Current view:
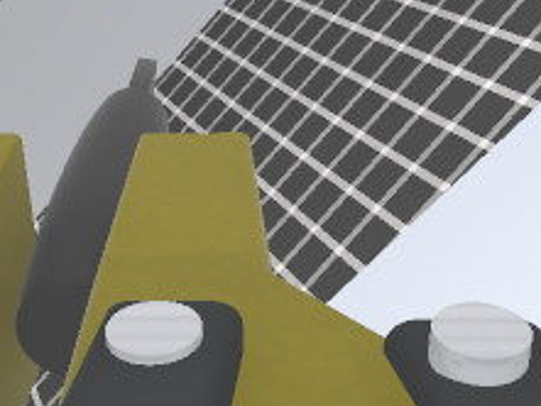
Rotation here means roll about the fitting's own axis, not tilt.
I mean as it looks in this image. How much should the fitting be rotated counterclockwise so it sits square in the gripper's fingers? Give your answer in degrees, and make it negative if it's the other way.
9
